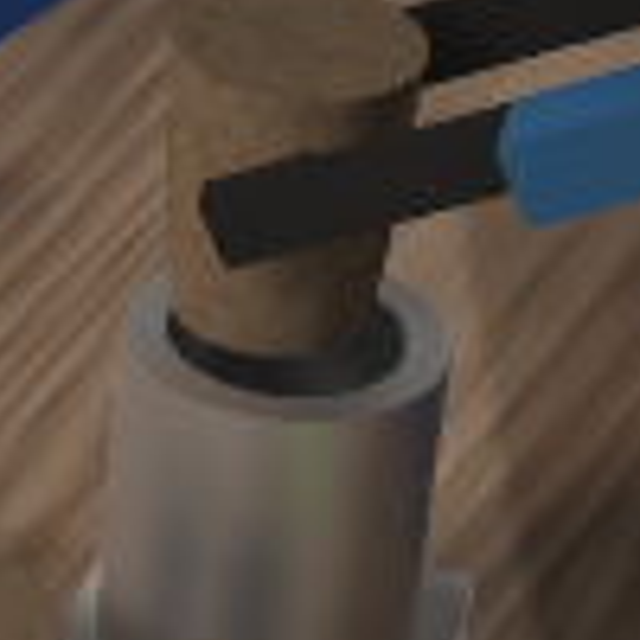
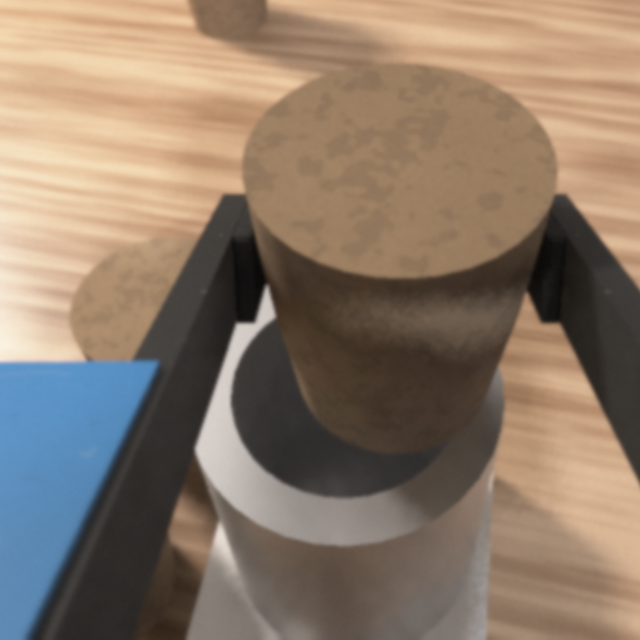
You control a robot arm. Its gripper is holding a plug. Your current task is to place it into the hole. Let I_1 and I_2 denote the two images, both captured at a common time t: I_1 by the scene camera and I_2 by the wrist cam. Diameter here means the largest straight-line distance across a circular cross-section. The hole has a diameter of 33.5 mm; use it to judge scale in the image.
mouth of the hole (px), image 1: (286, 333)
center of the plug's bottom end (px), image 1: (270, 303)
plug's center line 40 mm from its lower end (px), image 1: (298, 50)
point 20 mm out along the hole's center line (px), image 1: (300, 208)
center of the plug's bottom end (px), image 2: (393, 364)
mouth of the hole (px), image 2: (346, 385)
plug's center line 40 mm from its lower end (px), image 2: (398, 166)
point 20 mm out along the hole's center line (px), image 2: (341, 301)
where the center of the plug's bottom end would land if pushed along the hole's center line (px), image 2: (393, 364)
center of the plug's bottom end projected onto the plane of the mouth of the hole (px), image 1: (270, 304)

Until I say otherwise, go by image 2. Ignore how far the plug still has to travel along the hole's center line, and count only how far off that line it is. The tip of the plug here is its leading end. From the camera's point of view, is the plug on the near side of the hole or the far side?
The far side.

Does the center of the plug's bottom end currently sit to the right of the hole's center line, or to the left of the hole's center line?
right

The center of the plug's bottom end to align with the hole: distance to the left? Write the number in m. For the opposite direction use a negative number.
0.0070

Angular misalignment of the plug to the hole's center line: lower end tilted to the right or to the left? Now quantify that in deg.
0 degrees

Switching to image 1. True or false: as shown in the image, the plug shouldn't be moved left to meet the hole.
True
